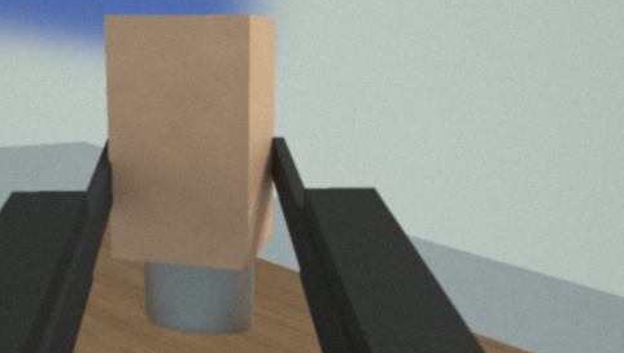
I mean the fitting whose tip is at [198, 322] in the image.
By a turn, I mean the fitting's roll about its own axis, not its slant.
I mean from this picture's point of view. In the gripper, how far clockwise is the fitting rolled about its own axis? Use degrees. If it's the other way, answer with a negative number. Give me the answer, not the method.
17

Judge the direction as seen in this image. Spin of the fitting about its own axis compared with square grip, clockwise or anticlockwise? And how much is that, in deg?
clockwise, 17°

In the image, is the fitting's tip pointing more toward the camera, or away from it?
away

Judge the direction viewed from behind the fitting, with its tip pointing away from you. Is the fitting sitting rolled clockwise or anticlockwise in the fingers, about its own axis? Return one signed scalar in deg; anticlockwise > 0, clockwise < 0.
-17

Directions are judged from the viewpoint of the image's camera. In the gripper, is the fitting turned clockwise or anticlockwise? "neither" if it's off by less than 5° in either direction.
clockwise
